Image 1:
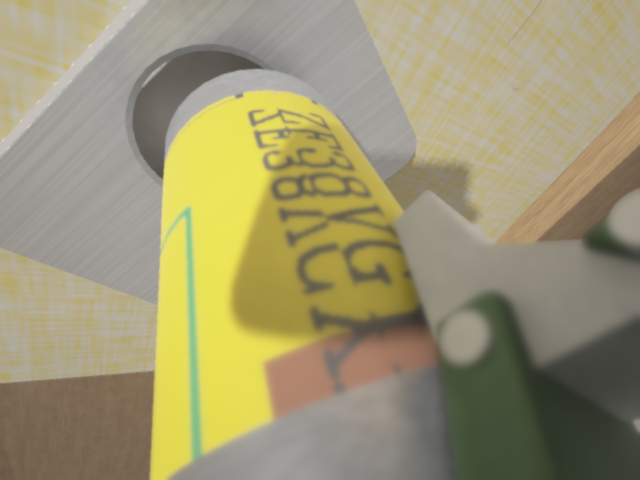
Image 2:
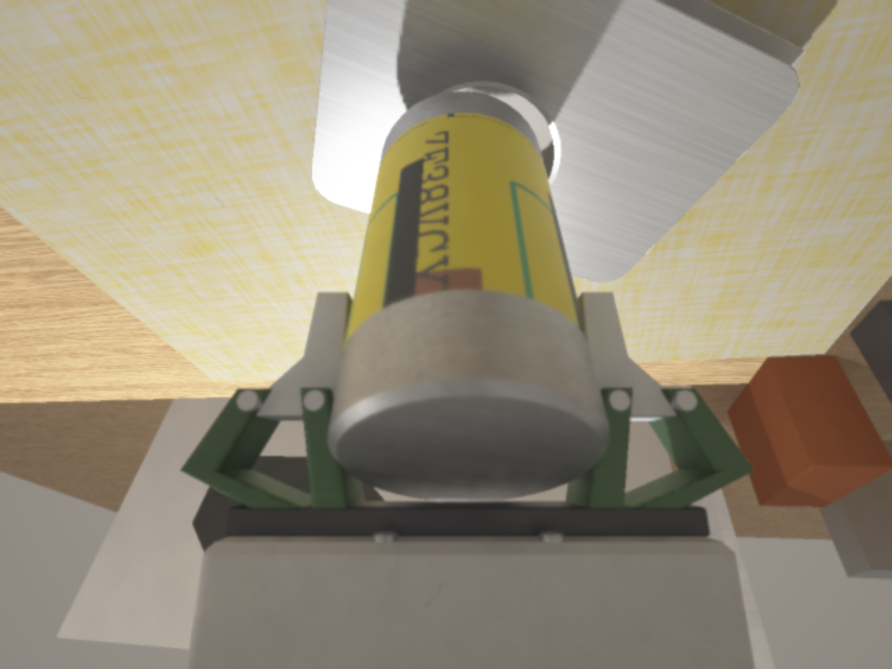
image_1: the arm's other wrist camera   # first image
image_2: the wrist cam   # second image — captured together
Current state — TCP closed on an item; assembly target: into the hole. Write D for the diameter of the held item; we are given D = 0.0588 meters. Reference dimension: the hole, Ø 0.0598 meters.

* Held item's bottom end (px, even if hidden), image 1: [259, 157]
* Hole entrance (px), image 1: [222, 139]
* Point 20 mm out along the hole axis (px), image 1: [228, 165]
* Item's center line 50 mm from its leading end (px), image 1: [293, 268]
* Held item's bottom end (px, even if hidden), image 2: [460, 172]
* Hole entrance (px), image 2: [480, 163]
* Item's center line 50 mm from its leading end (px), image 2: [462, 266]
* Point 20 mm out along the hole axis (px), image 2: [478, 193]
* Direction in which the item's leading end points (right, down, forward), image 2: [0.00, -0.78, 0.62]
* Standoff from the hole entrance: 19 mm
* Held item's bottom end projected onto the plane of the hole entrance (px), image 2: [462, 144]
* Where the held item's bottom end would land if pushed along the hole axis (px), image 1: [250, 133]
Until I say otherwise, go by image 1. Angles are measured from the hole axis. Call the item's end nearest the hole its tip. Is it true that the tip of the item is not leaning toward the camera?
No
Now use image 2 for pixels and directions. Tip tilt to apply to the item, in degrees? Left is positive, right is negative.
-4°
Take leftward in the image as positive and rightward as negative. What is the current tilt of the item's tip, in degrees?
4°
